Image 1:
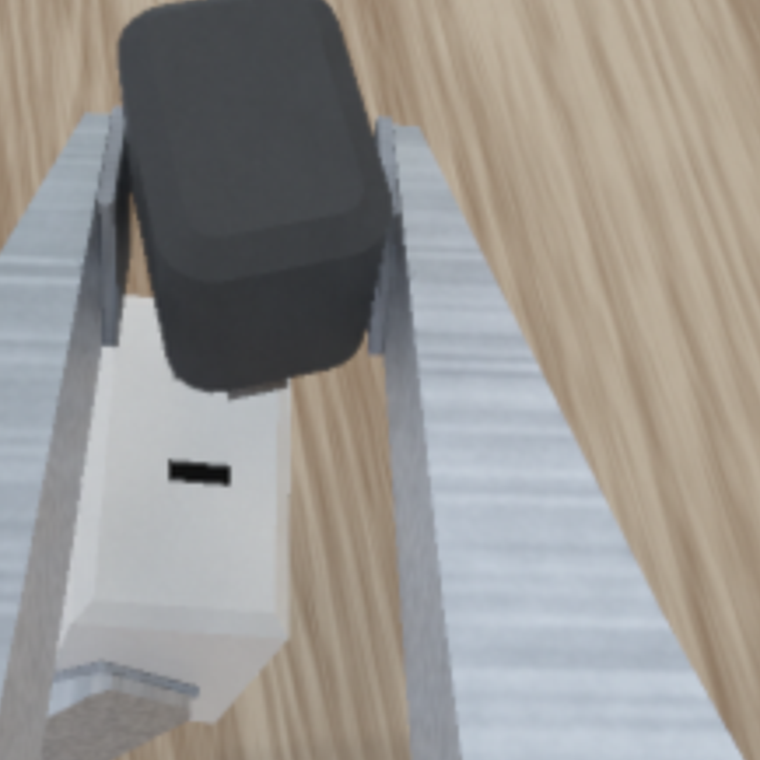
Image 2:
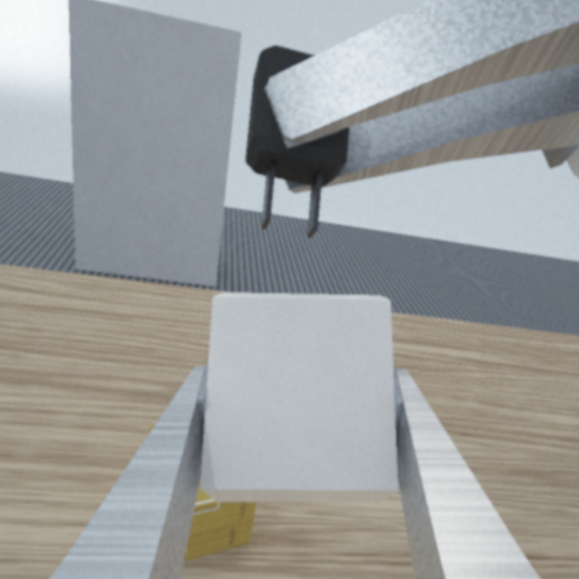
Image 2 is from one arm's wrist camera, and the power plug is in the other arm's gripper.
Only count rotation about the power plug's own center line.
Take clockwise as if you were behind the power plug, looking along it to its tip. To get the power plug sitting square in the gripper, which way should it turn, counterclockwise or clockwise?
clockwise

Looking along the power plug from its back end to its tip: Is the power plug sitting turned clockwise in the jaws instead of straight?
no

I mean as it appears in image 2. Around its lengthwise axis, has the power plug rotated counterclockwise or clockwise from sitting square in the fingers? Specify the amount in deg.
14 degrees clockwise

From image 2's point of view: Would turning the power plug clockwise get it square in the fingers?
no
